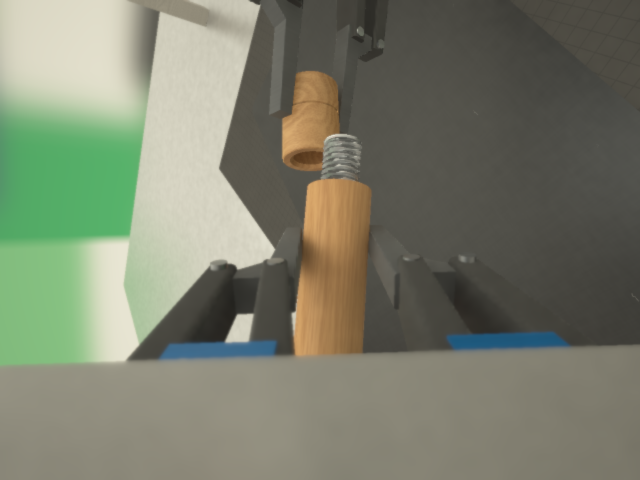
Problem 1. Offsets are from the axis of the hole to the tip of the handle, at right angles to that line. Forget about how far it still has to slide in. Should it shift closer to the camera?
No
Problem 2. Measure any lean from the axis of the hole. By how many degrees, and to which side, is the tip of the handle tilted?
6° to the right
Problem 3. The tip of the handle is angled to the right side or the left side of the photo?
It is angled to the right side.
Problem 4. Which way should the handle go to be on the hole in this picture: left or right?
left
